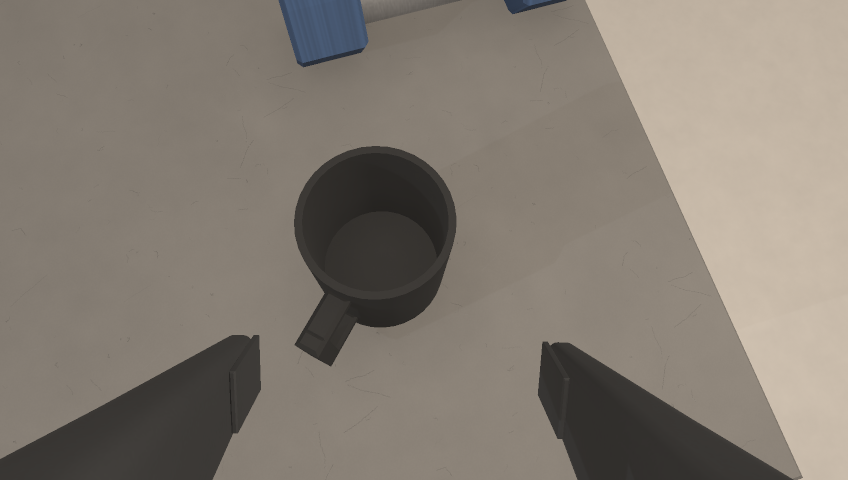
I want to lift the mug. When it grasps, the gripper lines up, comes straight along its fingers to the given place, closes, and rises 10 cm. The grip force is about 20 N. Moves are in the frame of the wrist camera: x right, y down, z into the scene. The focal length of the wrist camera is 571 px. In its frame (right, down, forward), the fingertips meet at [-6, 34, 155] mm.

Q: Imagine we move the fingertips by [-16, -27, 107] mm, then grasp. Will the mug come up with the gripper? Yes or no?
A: Yes

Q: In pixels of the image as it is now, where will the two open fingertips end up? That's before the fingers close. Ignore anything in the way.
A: [293, 252] and [458, 257]

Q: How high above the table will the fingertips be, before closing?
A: 68 mm
